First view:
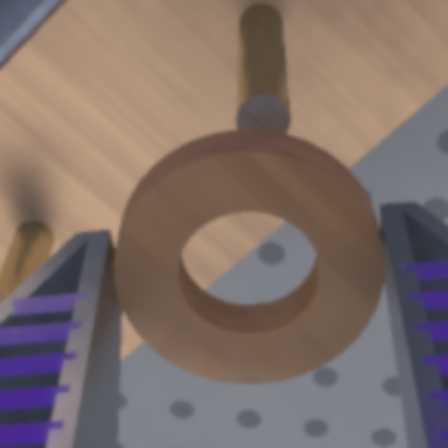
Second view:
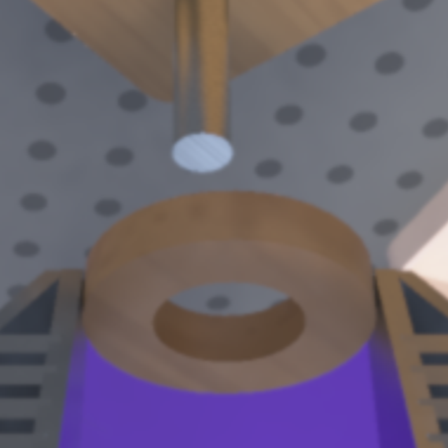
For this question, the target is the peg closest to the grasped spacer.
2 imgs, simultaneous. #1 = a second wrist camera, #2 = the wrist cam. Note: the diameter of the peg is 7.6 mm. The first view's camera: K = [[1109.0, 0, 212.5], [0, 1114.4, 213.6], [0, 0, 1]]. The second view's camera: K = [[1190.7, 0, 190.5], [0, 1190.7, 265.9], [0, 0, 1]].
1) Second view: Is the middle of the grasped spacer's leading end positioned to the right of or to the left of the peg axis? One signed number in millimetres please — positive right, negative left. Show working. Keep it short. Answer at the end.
Leading end at [227, 276], peg at [202, 153]
Gap along the axis ≈ 23.3 mm
Pushed straight on, it lands at [224, 119]
Its miss has a component of 22.7 px right
Scale that way ≈ 7.93 px/mm
Offset = 22.7 / 7.93 = 2.9 mm
=> 2.9
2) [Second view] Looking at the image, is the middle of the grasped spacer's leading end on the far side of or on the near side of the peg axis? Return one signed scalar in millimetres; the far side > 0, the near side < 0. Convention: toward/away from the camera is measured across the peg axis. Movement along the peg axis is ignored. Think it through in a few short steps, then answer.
The second view: leading end at [227, 276], peg at [202, 153]
The first view: leading end at [248, 247], peg at [263, 120]
Let g be the gap along the axis, d the offset away from the second view's camera, and s the offset to the right in the second view
s ≈ 2.9 mm
In the second view it looks 13.8 mm out along the axis: 0.77 g + 0.64 d - 0.01 s = 13.8
In the first view it looks 15.6 mm out along the axis: 0.4 g - 0.91 d + 0.09 s = 15.6
Solving: g = 23.4 mm, d = -6.6 mm
=> -6.6
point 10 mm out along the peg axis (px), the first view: [264, 150]
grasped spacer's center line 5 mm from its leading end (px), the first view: [248, 268]
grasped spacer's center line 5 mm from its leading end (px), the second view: [228, 313]
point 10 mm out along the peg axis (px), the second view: [202, 215]
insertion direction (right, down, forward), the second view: [0.00, -0.83, 0.56]
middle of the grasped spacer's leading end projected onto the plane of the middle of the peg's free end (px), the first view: [248, 164]
